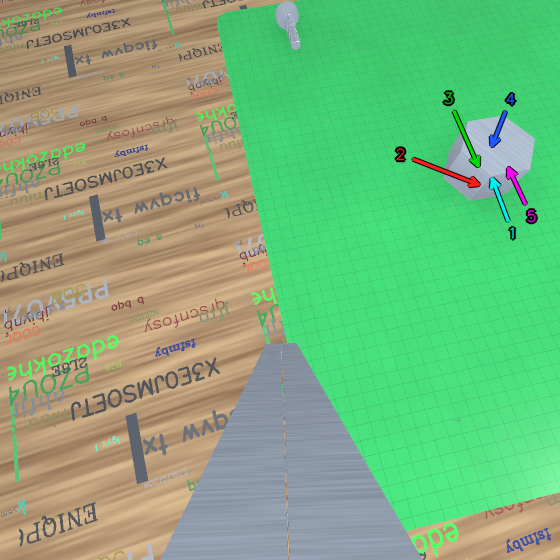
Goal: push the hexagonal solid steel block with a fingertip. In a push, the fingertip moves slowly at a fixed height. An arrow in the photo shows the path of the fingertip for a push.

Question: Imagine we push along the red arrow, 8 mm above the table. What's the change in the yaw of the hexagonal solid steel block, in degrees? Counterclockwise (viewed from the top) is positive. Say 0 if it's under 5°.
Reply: 43
